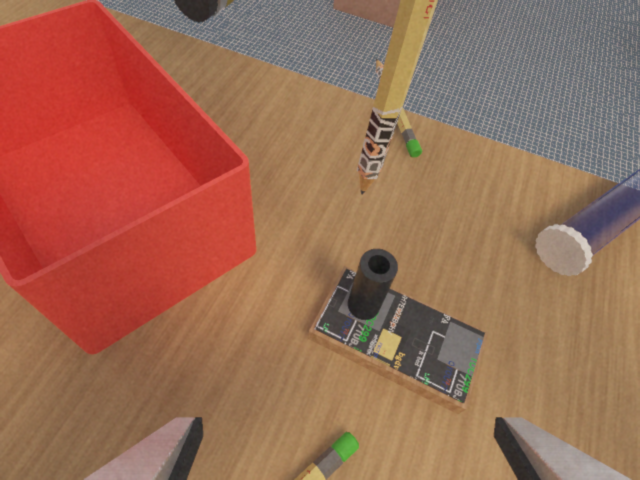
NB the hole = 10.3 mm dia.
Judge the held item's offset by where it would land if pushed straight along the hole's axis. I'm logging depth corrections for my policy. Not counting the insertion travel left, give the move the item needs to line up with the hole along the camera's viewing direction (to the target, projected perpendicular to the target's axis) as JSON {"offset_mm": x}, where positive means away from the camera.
{"offset_mm": -8}
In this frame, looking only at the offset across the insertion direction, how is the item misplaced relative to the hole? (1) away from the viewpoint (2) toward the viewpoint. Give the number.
1
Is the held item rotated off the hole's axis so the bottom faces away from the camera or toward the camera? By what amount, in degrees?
Away, 1 degree
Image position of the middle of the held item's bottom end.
(362, 193)
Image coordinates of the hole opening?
(379, 264)
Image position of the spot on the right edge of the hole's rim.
(389, 267)
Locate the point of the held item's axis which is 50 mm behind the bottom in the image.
(391, 95)
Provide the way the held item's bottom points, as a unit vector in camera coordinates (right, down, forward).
[-0.10, 0.52, 0.85]
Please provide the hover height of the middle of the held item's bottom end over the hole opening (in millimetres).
36 mm
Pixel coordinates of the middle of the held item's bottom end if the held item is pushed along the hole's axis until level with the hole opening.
(350, 241)
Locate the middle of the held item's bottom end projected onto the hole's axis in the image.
(396, 219)
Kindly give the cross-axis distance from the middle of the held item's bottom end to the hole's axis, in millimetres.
18 mm
